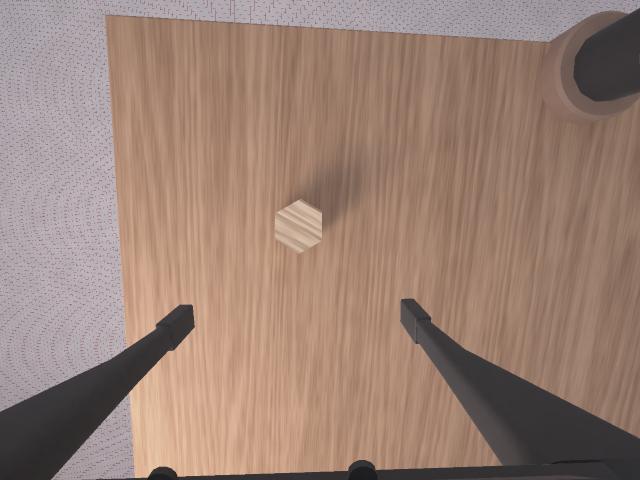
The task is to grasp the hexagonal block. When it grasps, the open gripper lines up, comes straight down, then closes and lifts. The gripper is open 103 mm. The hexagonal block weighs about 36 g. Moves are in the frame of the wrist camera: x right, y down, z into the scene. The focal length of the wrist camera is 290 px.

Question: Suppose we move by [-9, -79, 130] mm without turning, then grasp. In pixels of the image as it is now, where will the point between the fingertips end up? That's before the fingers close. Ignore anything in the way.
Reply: [298, 195]

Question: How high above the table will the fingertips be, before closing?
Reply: 14 mm

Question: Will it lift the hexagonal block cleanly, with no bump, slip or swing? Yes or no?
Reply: No
